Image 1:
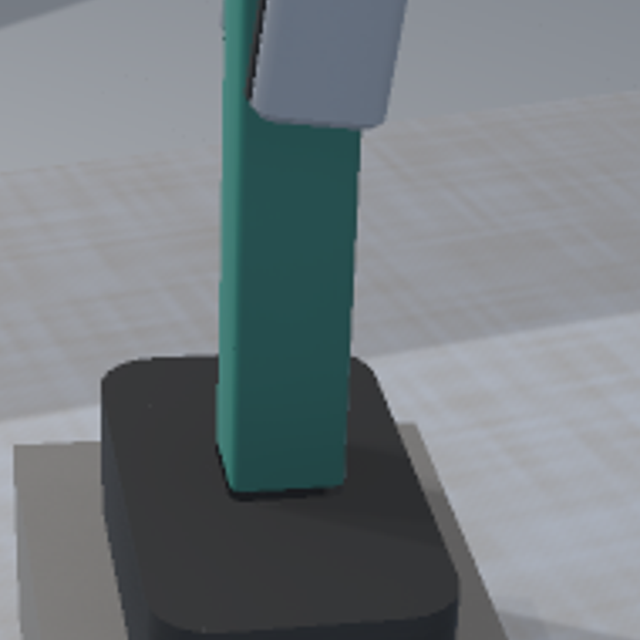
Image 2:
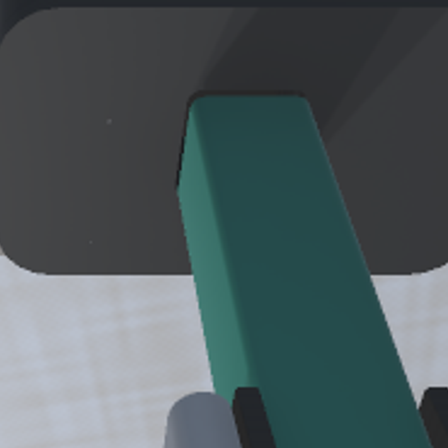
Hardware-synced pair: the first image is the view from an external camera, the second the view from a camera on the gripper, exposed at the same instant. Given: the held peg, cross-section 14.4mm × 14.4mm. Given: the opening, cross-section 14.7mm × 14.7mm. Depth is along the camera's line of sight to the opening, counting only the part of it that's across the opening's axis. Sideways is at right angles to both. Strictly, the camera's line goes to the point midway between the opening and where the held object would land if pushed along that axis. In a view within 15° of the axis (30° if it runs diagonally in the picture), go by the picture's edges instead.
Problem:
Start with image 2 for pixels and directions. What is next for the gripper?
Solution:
It's lined up and straight, so guide it straight in.
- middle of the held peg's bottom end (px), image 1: [280, 459]
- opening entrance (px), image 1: [279, 468]
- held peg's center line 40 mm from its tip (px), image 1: [289, 168]
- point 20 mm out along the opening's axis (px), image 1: [283, 328]
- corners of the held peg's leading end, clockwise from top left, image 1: [215, 434], [325, 427], [346, 485], [232, 492]
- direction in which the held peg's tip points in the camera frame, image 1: [-0.06, 0.85, 0.53]
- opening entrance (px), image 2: [239, 145]
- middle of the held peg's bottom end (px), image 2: [241, 151]
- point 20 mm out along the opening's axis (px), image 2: [264, 242]
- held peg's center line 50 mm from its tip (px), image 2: [318, 446]
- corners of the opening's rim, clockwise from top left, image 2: [188, 89], [310, 89], [285, 195], [173, 195]
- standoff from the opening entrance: 0.0014 m
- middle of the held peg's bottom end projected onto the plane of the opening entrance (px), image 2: [239, 144]
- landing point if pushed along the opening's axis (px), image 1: [279, 468]
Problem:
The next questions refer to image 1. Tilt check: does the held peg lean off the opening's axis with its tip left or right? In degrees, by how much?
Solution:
0 degrees
